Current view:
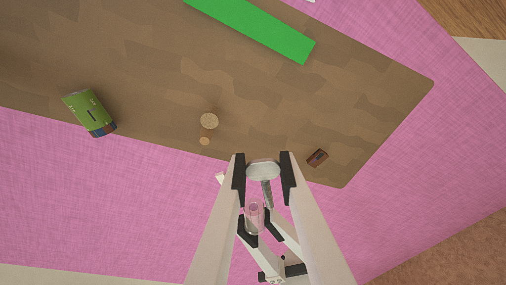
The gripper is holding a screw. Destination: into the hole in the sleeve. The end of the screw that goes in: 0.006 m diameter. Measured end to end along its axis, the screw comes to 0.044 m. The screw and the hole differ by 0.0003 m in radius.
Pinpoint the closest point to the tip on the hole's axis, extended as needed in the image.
(253, 205)

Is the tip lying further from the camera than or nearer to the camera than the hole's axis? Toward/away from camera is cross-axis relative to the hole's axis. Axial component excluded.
nearer

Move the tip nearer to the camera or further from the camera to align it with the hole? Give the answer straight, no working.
further

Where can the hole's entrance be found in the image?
(253, 206)

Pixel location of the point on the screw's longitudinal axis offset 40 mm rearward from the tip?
(262, 165)

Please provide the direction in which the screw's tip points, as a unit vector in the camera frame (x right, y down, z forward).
[0.17, 0.81, 0.56]

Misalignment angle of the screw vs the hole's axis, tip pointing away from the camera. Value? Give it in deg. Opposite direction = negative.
-1

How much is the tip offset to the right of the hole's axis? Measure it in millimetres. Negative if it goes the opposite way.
12.2

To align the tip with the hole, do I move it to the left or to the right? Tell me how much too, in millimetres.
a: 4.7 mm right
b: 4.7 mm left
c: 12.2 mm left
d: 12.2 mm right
c

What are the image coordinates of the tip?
(270, 206)

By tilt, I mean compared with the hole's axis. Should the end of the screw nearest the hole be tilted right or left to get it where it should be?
left

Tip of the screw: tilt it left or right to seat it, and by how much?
Left by 6°

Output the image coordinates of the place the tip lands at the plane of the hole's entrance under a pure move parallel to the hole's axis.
(270, 207)

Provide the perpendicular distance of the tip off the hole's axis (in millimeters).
12.3 mm
